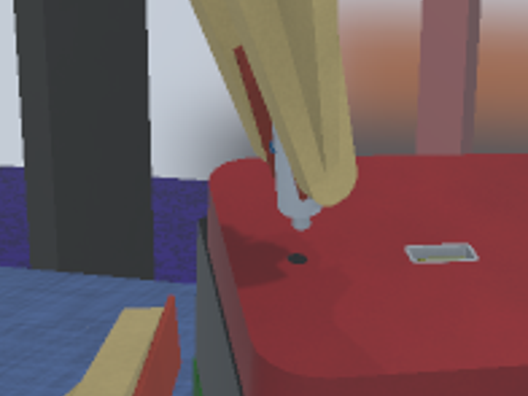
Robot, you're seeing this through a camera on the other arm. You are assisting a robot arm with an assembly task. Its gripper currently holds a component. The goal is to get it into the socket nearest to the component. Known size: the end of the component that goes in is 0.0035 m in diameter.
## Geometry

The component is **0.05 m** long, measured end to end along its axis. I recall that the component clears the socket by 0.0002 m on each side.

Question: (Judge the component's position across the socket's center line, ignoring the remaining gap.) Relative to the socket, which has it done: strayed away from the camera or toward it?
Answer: away
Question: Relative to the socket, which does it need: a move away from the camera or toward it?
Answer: toward
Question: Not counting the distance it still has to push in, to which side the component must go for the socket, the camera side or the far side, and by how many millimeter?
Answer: To the camera side, 3 mm.
